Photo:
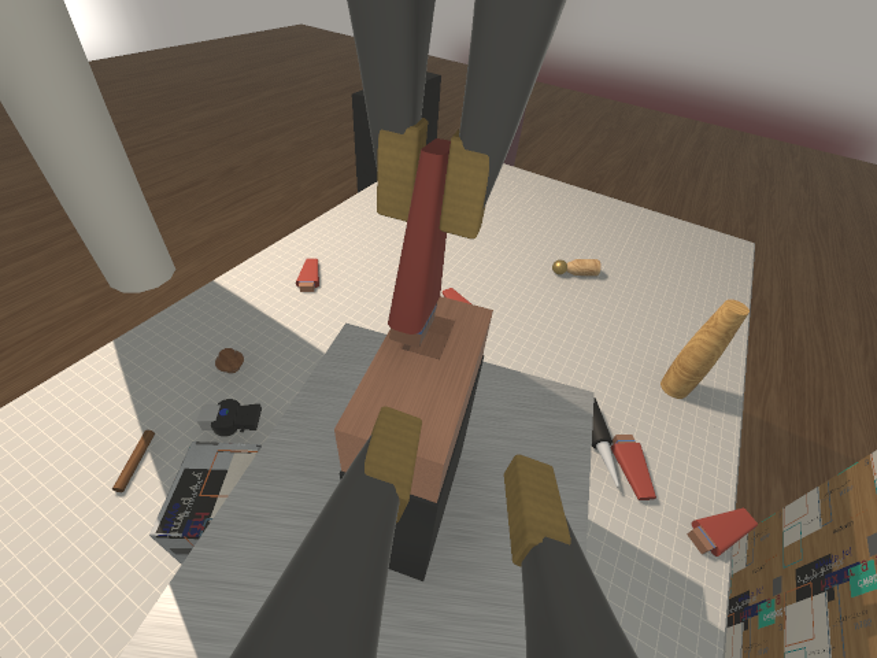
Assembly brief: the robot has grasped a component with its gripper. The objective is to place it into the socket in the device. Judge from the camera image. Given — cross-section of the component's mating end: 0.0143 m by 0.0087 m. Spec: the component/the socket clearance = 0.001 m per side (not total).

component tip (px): (412, 330)
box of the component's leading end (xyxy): [390, 313, 432, 348]
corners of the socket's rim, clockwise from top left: (420, 310), (454, 319), (438, 358), (401, 347)
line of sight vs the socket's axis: 44 degrees
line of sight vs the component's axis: 52 degrees
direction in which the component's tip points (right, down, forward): [-0.15, 0.78, 0.60]
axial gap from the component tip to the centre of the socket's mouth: 1 mm
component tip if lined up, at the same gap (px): (429, 329)
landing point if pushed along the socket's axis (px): (412, 333)
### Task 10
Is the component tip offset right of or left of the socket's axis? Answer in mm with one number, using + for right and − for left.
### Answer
-5
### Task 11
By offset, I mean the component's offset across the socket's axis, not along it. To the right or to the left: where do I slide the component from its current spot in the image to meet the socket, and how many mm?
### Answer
To the right, 5 mm
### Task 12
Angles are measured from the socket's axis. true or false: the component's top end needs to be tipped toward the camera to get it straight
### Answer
true
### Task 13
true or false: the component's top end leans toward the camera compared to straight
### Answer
false
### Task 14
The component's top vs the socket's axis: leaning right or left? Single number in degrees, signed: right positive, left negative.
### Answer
4
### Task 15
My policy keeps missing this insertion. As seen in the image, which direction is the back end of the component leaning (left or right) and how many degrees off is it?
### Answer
Right, 4 degrees
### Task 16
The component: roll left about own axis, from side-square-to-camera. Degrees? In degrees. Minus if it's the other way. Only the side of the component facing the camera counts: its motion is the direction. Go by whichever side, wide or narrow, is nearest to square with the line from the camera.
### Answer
14
